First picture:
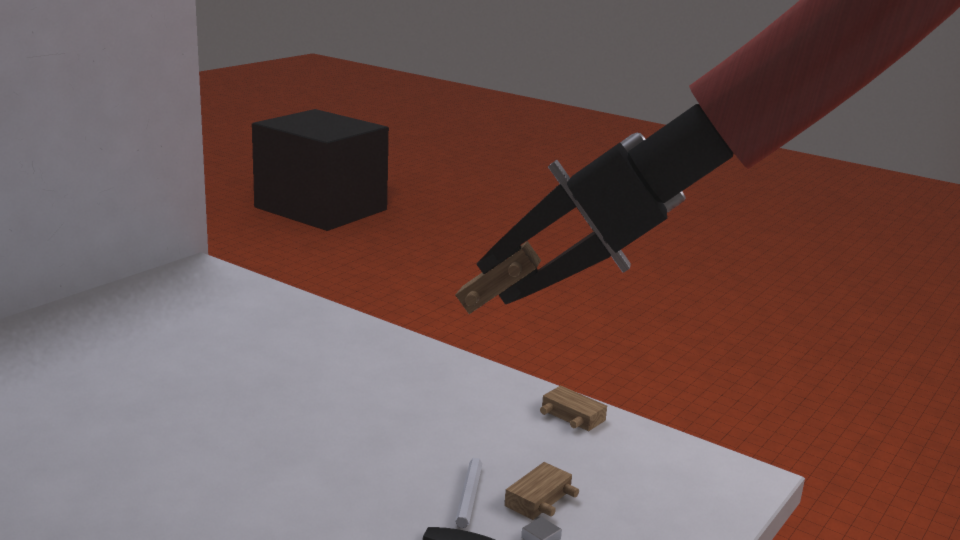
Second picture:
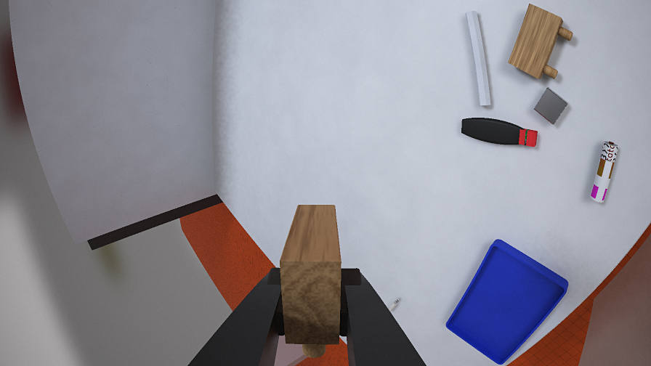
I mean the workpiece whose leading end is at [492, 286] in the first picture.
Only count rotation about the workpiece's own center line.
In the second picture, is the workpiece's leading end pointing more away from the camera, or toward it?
Away
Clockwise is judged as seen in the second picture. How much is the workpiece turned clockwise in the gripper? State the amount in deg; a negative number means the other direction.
0.0
